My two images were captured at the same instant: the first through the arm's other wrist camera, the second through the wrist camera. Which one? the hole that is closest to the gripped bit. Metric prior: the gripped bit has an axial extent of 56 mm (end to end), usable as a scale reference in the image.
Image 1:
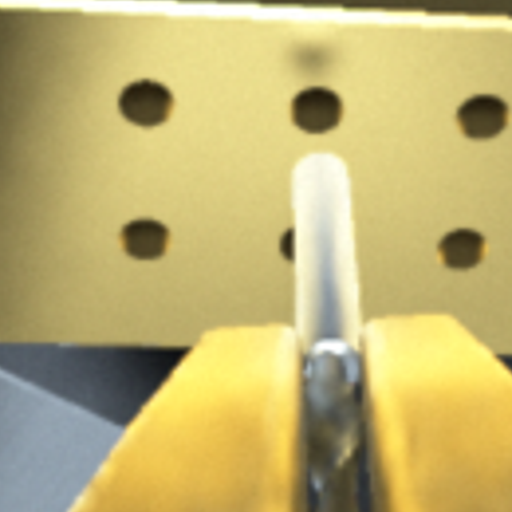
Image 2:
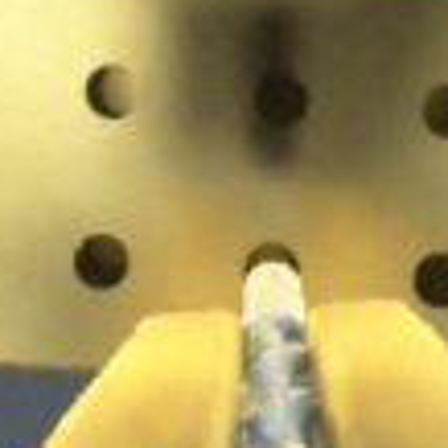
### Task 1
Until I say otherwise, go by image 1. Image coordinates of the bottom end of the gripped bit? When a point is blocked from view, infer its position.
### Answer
[320, 172]
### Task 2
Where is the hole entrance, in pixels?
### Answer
[316, 110]
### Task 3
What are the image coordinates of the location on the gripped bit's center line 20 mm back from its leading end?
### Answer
[329, 323]
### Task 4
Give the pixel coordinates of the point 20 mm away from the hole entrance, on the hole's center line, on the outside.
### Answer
[324, 239]
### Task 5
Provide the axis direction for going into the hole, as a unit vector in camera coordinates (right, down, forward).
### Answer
[-0.06, -0.49, 0.87]
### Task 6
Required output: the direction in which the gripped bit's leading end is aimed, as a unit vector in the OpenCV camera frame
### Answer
[-0.06, -0.49, 0.87]
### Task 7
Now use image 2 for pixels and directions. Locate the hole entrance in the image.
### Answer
[271, 271]
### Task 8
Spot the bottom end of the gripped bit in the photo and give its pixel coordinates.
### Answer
[272, 288]
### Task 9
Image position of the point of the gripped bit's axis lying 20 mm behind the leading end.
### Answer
[275, 332]
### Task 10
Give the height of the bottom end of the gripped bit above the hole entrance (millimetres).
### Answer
10 mm
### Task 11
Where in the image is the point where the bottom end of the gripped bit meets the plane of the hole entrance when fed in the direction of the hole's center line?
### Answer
[271, 271]
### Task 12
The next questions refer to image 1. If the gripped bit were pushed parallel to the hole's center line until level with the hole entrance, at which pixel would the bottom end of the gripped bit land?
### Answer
[316, 110]
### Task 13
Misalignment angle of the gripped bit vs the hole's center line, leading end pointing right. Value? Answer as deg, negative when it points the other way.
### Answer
0
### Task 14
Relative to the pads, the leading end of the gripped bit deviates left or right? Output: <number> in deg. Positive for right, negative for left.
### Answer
0
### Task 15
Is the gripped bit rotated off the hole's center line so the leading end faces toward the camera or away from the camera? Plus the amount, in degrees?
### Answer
0 degrees
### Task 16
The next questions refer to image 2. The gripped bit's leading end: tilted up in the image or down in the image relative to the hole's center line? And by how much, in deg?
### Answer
0 degrees
